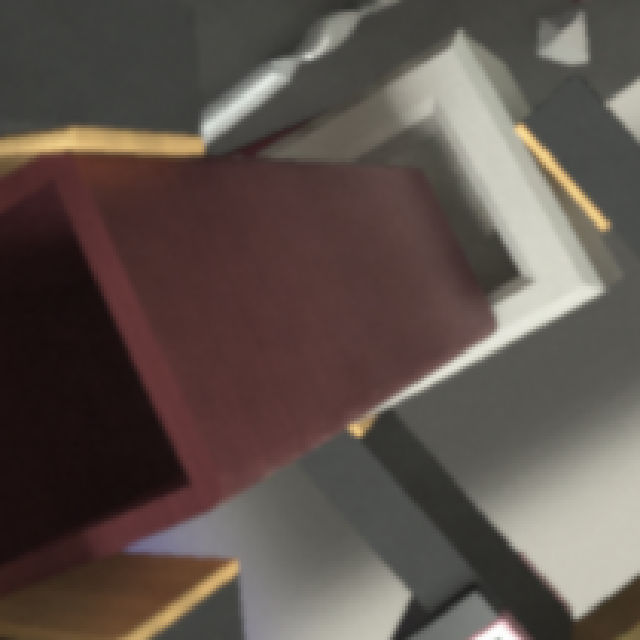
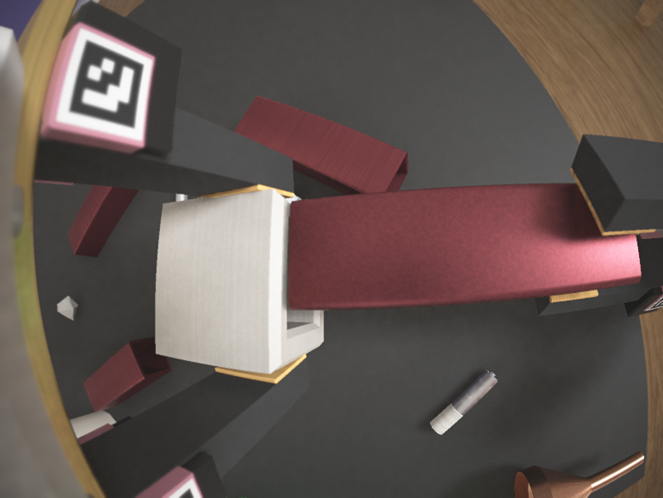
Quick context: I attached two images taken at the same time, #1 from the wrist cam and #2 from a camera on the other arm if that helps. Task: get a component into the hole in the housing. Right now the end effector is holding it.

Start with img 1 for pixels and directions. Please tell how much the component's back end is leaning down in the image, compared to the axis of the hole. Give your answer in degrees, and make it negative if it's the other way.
1.4
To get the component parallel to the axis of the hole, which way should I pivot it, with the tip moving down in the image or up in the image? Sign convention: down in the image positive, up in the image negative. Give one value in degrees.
1.4
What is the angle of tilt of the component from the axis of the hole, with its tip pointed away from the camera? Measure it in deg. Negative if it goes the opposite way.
-1.2
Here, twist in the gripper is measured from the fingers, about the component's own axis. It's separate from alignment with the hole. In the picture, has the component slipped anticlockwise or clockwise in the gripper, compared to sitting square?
anticlockwise
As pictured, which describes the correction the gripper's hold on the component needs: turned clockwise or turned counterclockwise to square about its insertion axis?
It needs to be turned clockwise.
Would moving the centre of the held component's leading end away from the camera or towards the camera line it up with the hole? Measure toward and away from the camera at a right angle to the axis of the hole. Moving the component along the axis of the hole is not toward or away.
towards
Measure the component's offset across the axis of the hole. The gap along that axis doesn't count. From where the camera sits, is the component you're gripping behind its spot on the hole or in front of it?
Behind
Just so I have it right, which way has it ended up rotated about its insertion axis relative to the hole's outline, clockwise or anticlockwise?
Clockwise
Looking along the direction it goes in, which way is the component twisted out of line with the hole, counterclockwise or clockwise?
It's twisted 2.4° clockwise out of line.
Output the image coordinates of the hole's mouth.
(395, 238)
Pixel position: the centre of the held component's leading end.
(380, 287)
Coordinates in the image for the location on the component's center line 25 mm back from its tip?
(327, 302)
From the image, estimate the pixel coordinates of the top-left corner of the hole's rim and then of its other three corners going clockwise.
(277, 203), (429, 111), (520, 276), (361, 363)
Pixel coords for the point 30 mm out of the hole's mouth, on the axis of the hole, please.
(336, 242)
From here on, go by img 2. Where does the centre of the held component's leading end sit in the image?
(307, 261)
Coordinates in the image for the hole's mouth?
(306, 280)
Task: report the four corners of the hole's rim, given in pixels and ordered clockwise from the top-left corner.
(290, 224), (319, 242), (318, 322), (289, 331)
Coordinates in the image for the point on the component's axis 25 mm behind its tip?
(389, 256)
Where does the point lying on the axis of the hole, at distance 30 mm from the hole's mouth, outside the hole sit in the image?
(399, 278)
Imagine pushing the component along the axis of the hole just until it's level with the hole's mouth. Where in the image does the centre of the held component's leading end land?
(300, 261)
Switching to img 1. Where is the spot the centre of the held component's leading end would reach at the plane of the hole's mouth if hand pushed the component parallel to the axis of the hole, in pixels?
(384, 286)
